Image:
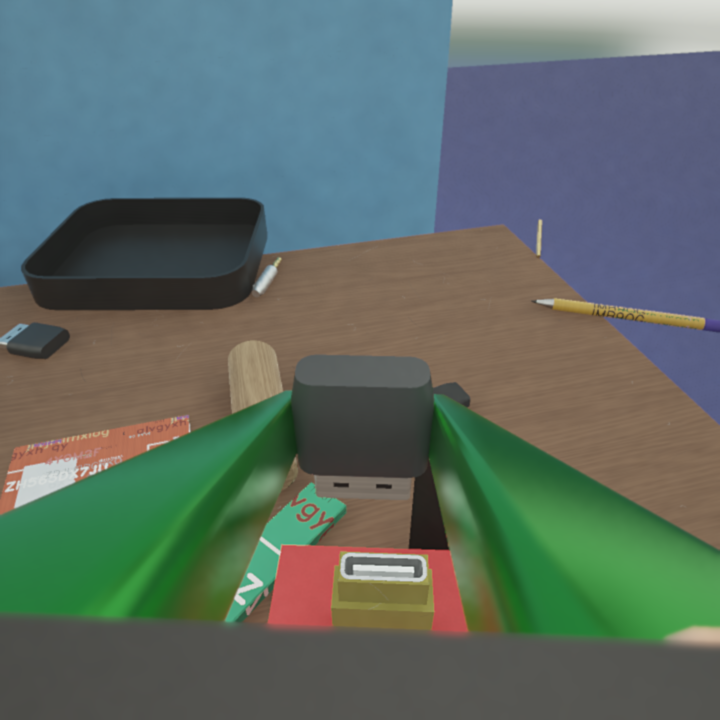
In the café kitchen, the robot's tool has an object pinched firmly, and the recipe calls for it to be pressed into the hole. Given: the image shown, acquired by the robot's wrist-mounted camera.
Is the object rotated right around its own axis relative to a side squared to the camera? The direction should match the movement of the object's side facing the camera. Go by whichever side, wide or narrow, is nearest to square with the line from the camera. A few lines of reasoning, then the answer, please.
Across its tip, its midline runs from [316, 488] to [409, 491]
Square to the camera, that would run from [316, 490] to [409, 489]
So it's rolled about 3° left
Answer: no

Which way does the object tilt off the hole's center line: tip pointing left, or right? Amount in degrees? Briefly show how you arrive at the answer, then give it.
Tip at [363, 490]
30 mm back along its center line: [362, 388]
If it were straight, that would be at [362, 388]
The difference has a component of 0.2 px left
At about 5.33 px/mm, that's 0.2 / 5.33 = 0.0 mm
Its tail end leans asin(0.0 / 30) = 0° that way
Answer: 0°

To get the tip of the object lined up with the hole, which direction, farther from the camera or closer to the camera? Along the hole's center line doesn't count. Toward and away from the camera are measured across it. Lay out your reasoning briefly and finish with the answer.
Tip at [363, 490], hole at [383, 567]
Gap along the axis ≈ 40.0 mm
Pushed straight in, it lands at [363, 585]
Its miss has a component of 18.6 px closer to the camera
Scale that way ≈ 3.44 px/mm
Offset = 18.6 / 3.44 = 5.4 mm
Answer: farther

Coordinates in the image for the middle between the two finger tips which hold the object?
[363, 421]

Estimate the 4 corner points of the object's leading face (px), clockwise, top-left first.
[317, 479], [409, 482], [410, 501], [315, 498]

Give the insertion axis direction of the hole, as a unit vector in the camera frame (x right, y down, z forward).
[0.01, 0.78, 0.63]

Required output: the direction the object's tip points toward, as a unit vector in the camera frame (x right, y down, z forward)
[0.01, 0.78, 0.63]

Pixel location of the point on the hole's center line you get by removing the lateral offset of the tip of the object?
[387, 471]
